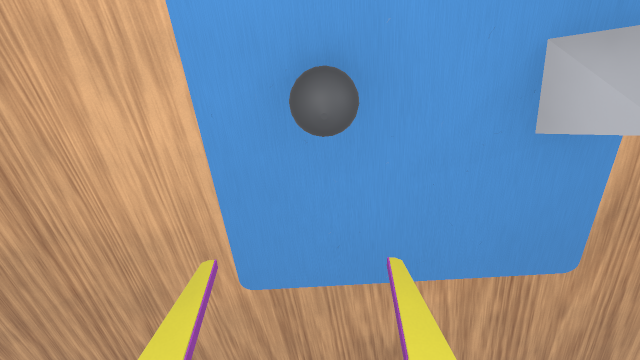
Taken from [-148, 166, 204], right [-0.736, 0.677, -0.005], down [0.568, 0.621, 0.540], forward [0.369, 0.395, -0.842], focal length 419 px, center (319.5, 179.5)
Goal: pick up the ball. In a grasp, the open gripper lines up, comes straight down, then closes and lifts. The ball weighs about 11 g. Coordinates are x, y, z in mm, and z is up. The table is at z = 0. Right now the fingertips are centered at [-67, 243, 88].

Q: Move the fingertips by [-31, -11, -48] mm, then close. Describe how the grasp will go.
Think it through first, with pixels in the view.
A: Open fingertips: [265, 137] and [413, 134]
Their height above the table: 40 mm
Way in: clear.
Between the pads: nothing. They close 8 mm short of it.
Answer: The fingers miss it, and close on air.

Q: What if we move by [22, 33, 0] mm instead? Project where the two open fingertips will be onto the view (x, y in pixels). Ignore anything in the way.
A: [243, 329] and [393, 328]

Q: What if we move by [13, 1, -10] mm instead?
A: [202, 262] and [358, 260]

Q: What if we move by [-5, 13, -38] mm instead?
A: [263, 214] and [402, 212]

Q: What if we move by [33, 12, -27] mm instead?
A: [203, 270] and [339, 268]

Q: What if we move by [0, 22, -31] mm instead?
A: [268, 241] and [407, 239]

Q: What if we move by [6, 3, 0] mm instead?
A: [214, 275] and [379, 273]

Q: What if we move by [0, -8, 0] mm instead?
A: [201, 252] and [374, 249]

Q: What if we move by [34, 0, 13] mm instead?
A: [153, 330] and [320, 328]
